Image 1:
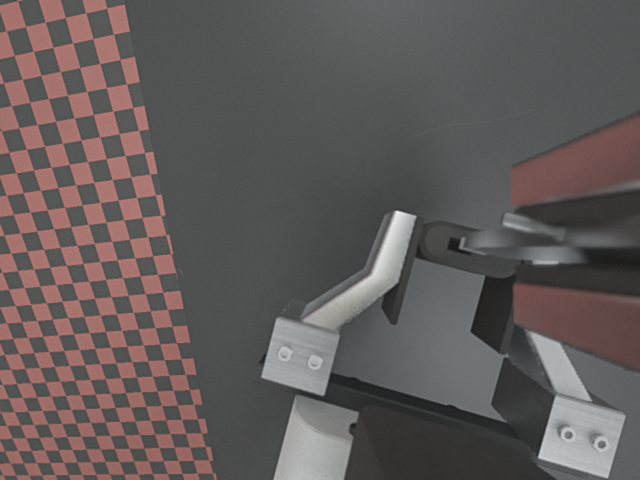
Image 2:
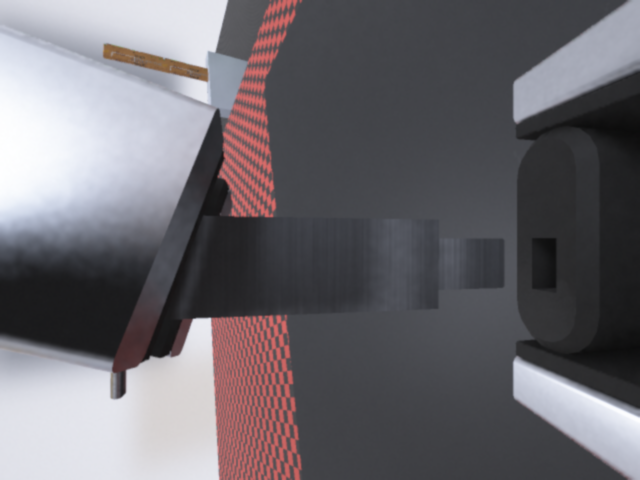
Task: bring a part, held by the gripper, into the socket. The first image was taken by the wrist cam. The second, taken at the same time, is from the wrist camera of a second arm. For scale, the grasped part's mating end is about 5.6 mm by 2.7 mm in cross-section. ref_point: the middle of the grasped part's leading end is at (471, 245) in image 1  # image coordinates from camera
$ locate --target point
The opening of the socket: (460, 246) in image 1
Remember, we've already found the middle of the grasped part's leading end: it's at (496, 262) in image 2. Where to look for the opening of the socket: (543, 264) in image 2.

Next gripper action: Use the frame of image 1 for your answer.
It's lined up and straight, so push it straight in.

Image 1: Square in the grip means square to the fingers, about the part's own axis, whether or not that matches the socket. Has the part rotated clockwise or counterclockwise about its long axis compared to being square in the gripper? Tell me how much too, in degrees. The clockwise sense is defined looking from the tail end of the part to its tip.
15° clockwise
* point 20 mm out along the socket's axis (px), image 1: (495, 245)
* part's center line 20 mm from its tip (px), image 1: (514, 245)
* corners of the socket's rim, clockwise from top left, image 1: (450, 236), (474, 242), (471, 255), (446, 249)
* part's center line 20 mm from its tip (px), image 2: (331, 264)
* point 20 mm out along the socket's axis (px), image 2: (389, 267)
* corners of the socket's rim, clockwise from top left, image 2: (532, 238), (556, 238), (556, 293), (532, 288)
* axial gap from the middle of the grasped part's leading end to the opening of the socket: 6.5 mm
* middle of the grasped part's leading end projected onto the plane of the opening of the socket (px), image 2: (542, 261)
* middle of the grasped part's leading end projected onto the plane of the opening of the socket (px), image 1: (461, 246)

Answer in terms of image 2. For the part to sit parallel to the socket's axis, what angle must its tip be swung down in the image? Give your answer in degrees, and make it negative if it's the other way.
0
